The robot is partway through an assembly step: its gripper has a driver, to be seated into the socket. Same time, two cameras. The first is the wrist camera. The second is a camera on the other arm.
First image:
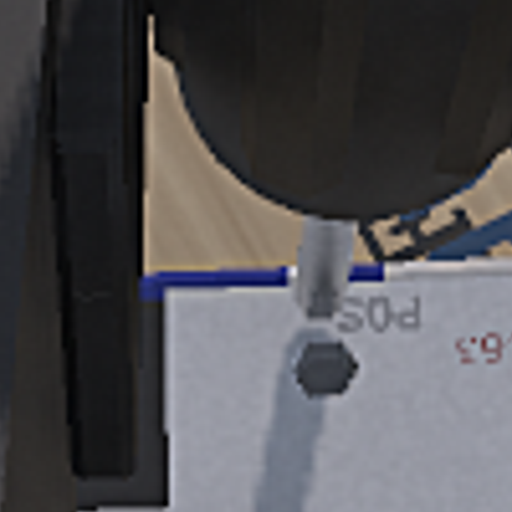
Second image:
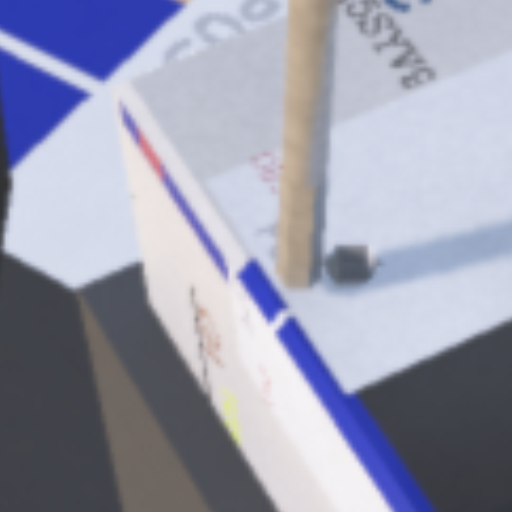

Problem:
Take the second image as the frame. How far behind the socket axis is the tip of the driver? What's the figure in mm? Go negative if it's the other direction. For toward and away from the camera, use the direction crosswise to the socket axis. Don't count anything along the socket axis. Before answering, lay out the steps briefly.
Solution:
The second image: lower end at x=298, y=277, socket at x=351, y=264
The first image: lower end at x=319, y=298, socket at x=325, y=369
Let g be the gap along the axis, d the offset away from the second image's camera, and s the offset to the right in the second image
s ≈ -3.8 mm
In the second image it looks -0.6 mm out along the axis: 0.65 g + 0.76 d + 0.01 s = -0.6
In the first image it looks -0.1 mm across the axis (right is positive): 0.92 d - 0.4 s = -0.1
Solving: g = 1.2 mm, d = -1.8 mm
Final answer: -1.8

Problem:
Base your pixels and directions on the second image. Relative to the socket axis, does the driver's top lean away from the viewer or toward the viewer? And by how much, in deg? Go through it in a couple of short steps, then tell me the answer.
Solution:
Lower end at x=298, y=277
20 mm back along its center line: x=310, y=57
If it were straight, that would be at x=275, y=79
The difference has a component of 20.0 px away from the viewer
At about 10.98 px/mm, that's 20.0 / 10.98 = 1.8 mm
Its top leans asin(1.8 / 20) = 5° that way, so its lower end points toward the viewer
Final answer: away, 5 degrees

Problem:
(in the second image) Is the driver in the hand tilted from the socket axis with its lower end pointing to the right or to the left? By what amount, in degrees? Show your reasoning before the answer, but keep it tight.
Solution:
Lower end at x=298, y=277
20 mm back along its center line: x=310, y=57
If it were straight, that would be at x=275, y=79
The difference has a component of 36.6 px to the right
At about 15.41 px/mm, that's 36.6 / 15.41 = 2.4 mm
Its top leans asin(2.4 / 20) = 7° that way, so its lower end points to the left
Final answer: left, 7 degrees
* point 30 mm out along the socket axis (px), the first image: x=315, y=195
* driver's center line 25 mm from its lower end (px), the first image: x=330, y=211
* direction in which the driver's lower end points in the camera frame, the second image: [-0.06, 0.77, 0.63]
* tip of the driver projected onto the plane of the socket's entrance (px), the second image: x=299, y=289
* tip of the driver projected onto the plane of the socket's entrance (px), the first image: x=319, y=305

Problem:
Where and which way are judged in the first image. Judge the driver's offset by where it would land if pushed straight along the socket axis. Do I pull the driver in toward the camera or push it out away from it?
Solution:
Pull it in toward the camera, 4.2 mm.

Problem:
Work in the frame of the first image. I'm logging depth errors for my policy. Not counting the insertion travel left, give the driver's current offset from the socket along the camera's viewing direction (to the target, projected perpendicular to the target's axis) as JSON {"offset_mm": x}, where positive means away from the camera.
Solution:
{"offset_mm": 4.2}
